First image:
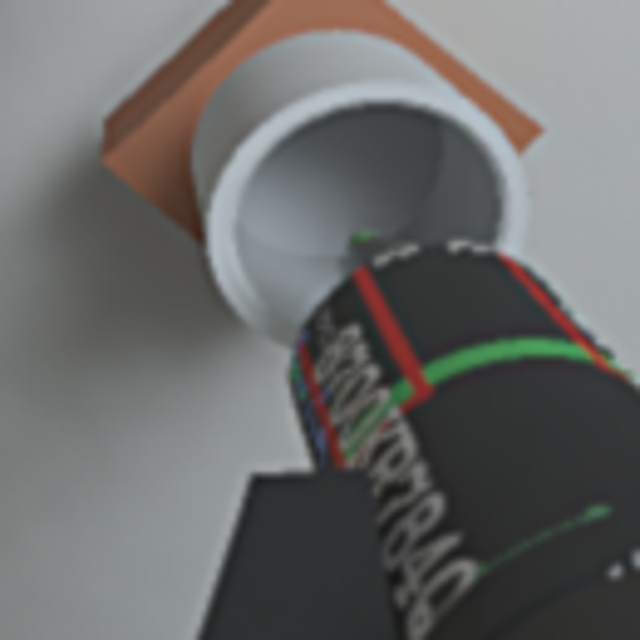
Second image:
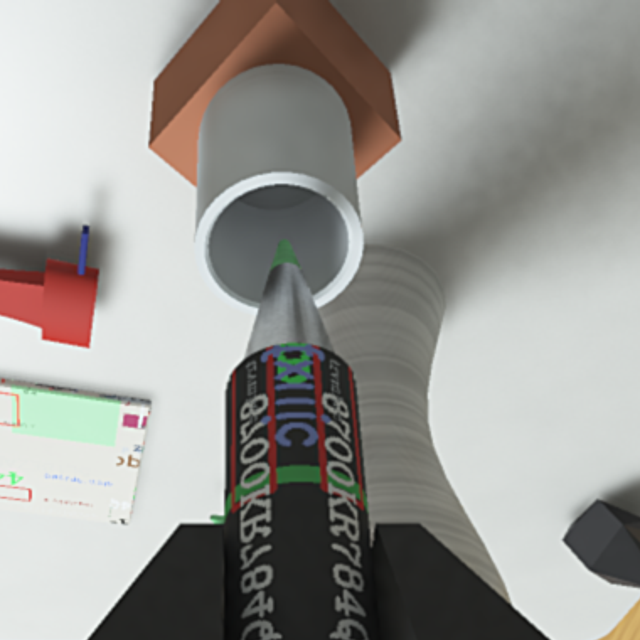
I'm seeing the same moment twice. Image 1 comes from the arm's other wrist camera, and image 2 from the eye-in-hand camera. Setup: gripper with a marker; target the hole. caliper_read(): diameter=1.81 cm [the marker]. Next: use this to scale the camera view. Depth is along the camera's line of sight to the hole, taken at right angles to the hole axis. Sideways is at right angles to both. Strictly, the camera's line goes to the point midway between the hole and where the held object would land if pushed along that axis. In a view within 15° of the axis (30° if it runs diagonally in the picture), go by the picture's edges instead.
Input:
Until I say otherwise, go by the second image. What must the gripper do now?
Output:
It's lined up and straight, so push it straight in.
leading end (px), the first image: (360, 240)
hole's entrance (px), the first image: (370, 224)
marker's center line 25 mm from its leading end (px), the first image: (414, 335)
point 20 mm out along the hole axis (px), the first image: (414, 295)
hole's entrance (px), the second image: (278, 251)
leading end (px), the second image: (284, 244)
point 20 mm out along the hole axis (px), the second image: (282, 342)
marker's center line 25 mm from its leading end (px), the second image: (289, 361)
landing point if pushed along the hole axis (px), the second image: (284, 243)
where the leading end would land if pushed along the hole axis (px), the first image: (360, 240)
